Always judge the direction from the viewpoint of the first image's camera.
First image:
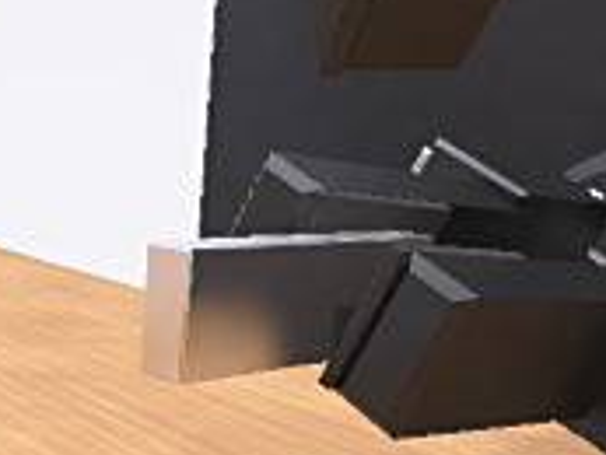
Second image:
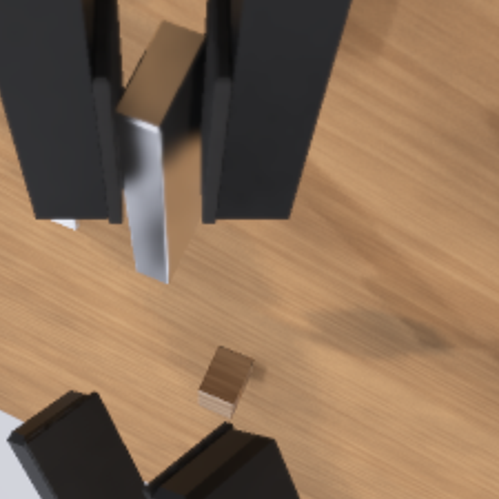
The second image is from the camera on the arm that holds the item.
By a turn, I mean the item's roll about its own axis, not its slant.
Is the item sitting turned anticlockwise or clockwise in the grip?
Anticlockwise
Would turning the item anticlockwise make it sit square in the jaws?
No
